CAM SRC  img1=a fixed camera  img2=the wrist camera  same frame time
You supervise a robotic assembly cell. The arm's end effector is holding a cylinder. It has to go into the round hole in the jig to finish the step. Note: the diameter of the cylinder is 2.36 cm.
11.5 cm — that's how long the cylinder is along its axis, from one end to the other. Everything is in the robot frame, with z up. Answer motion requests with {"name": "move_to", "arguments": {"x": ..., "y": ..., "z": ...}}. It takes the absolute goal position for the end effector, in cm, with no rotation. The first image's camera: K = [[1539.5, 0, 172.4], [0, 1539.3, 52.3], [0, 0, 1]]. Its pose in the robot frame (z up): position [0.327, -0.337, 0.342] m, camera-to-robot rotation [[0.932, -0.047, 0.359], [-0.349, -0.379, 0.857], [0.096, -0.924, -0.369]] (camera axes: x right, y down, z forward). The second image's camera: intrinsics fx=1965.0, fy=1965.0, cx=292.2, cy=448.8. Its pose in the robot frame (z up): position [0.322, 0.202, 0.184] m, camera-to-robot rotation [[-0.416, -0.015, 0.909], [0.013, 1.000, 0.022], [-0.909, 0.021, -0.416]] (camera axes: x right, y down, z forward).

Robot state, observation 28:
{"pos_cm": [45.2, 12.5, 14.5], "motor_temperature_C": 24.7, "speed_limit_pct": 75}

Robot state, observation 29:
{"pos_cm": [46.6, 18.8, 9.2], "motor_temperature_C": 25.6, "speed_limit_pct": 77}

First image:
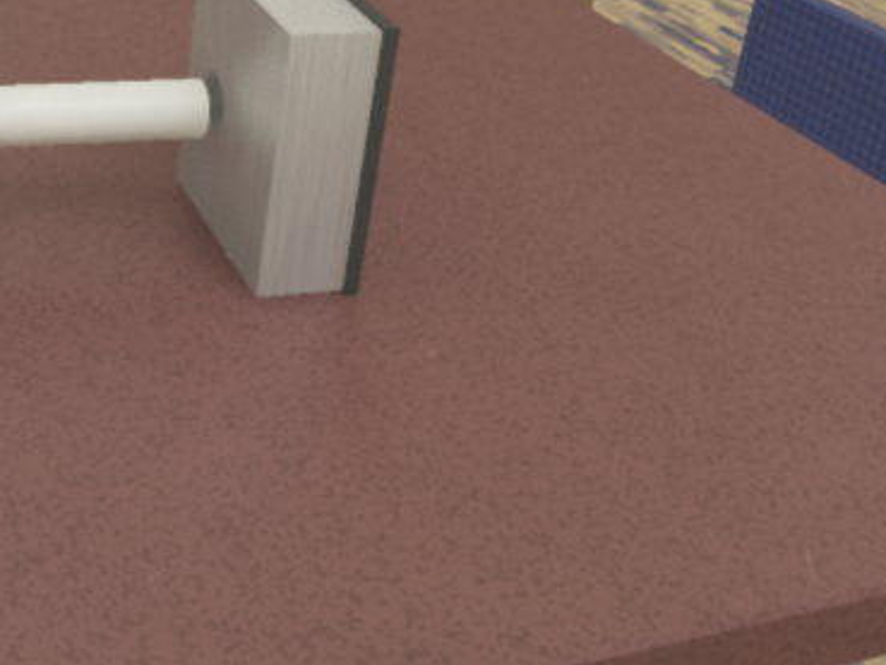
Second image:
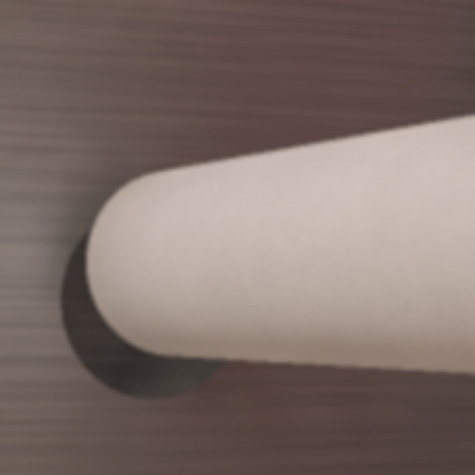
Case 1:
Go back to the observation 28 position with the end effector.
{"name": "move_to", "arguments": {"x": 45.2, "y": 12.5, "z": 14.5}}
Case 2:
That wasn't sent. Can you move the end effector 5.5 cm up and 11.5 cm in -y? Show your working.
Now at [46.6, 18.8, 9.2]
Move by [0.0, -11.5, 5.5]
x: 46.6 + 0.0 = 46.6
y: 18.8 - 11.5 = 7.3
z: 9.2 + 5.5 = 14.7
=> {"name": "move_to", "arguments": {"x": 46.6, "y": 7.3, "z": 14.7}}
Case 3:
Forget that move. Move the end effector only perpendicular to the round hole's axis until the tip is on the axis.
{"name": "move_to", "arguments": {"x": 46.6, "y": 19.3, "z": 9.2}}
